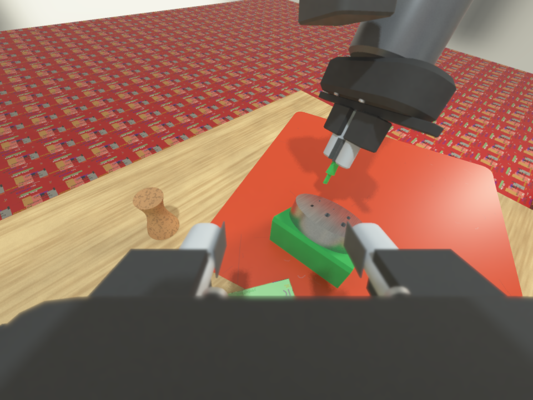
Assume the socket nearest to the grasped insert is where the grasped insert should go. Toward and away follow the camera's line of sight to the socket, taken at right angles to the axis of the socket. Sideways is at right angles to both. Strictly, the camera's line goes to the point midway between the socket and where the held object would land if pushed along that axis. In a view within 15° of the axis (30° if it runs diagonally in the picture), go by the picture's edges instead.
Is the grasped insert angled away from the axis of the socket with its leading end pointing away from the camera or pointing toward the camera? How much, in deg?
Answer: Unclear from this view: somewhere between 26 degrees toward and 5 degrees away. A closer look or another angle would help.
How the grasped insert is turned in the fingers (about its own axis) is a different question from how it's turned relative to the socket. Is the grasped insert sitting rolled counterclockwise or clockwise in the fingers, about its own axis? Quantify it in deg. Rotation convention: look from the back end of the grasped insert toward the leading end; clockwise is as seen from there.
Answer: Unclear from this view: somewhere between 18 degrees clockwise and 56 degrees counterclockwise. I'd look again from closer, or from another side.
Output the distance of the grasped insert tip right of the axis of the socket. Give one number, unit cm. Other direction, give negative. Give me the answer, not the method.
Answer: 0.07
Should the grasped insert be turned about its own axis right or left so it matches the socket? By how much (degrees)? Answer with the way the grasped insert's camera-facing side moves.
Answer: Hard to tell from this view: probably between 10 degrees right and 84 degrees right. A closer look or another angle would help.
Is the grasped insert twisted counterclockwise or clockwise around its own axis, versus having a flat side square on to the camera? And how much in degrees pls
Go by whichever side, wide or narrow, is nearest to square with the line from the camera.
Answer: Hard to tell from this view: somewhere between 75 degrees clockwise and 1 degree clockwise. I'd look again from closer, or from another side.
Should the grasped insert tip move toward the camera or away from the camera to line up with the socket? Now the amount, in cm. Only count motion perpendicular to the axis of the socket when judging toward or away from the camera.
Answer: Hard to tell from this view: somewhere between 0.80 cm toward and 0.40 cm away. I'd look again from closer, or from another side.
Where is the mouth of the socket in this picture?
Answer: [312, 205]
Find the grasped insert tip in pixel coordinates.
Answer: [324, 183]
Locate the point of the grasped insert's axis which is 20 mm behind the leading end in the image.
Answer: [335, 163]
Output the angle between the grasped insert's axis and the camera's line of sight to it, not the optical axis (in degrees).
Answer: 79 degrees
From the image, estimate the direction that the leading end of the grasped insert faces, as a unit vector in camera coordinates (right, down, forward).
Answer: [-0.39, 0.86, 0.34]
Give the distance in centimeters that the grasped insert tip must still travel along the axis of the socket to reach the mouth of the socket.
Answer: 2.38 cm
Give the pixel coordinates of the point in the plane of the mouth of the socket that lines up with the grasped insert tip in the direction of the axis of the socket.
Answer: [313, 205]
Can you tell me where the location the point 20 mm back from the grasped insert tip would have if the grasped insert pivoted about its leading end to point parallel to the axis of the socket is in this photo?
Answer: [335, 163]
